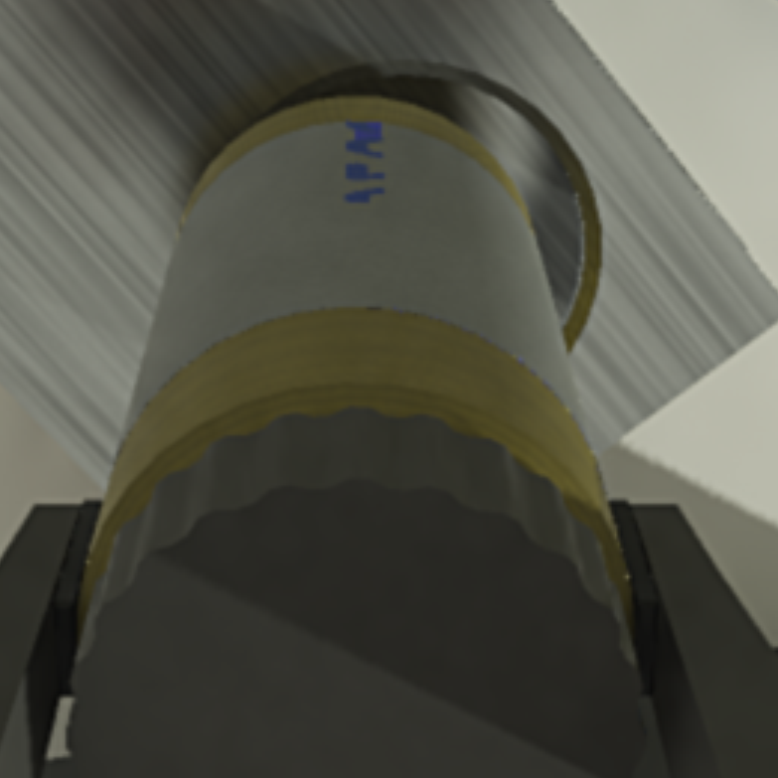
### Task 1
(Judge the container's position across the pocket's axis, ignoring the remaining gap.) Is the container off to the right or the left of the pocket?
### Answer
It's off to the left.
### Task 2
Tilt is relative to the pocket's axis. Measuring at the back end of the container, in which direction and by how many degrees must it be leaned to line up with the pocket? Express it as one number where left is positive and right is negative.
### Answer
-2°
